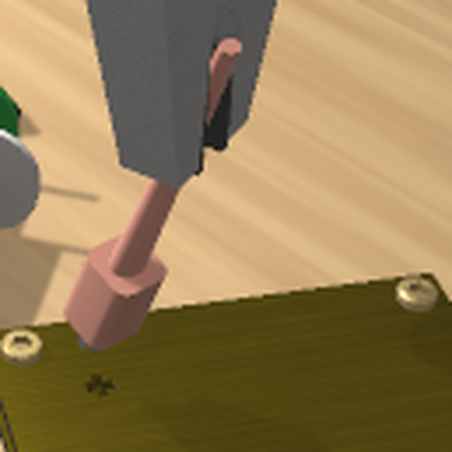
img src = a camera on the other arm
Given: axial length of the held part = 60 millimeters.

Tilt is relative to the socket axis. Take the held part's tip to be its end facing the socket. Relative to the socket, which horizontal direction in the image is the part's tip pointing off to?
Left

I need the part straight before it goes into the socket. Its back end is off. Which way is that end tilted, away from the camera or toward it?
Toward the camera.

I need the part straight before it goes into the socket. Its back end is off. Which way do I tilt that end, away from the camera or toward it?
Away from the camera.

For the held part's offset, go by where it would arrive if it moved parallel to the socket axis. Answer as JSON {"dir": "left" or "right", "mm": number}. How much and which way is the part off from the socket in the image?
{"dir": "left", "mm": 2}

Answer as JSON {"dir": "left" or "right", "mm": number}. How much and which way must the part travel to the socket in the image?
{"dir": "right", "mm": 2}

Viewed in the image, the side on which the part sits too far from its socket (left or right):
Left
